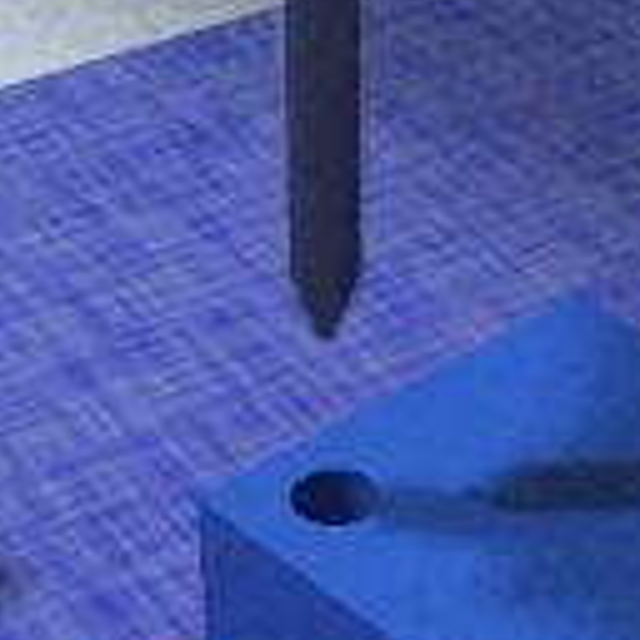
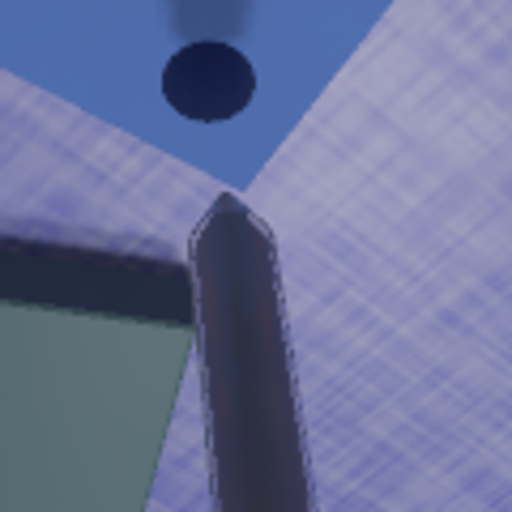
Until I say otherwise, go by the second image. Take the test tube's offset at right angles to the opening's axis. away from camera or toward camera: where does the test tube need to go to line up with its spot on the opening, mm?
toward camera, 0.8 mm
